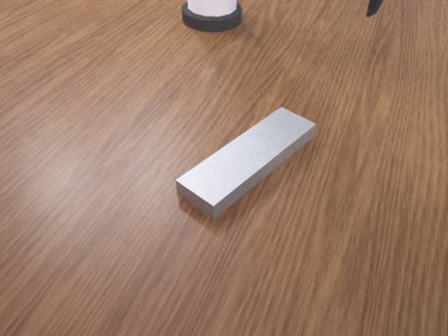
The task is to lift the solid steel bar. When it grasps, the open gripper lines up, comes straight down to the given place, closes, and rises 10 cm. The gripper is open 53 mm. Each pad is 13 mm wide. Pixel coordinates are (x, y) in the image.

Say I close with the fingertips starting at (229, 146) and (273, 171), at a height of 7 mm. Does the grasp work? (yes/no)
yes
